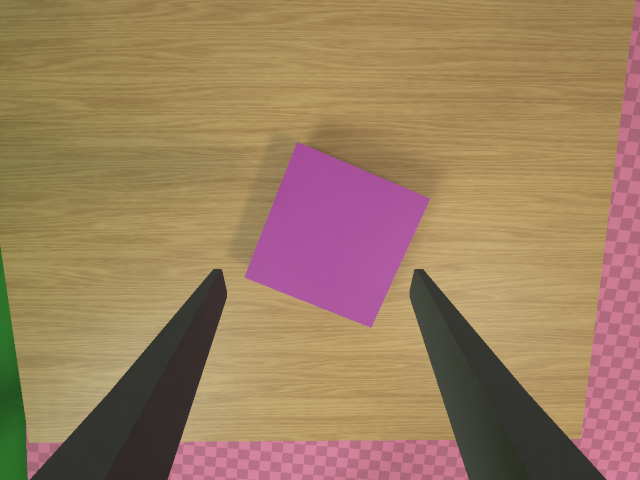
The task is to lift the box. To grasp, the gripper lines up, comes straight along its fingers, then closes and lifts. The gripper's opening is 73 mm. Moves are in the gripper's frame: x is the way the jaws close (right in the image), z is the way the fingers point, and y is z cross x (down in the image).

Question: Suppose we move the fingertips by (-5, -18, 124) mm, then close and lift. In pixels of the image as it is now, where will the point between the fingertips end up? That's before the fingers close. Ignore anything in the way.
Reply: (311, 149)

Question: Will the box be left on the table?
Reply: Yes.

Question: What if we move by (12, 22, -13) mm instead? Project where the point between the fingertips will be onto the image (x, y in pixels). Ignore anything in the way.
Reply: (347, 347)

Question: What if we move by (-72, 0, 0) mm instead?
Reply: (134, 281)

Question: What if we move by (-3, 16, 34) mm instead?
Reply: (312, 261)

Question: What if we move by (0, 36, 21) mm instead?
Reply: (318, 308)

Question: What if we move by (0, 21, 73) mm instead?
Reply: (318, 231)

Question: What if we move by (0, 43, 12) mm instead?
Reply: (318, 330)

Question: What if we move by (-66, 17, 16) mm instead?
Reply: (177, 286)

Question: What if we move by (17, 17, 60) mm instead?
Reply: (347, 236)
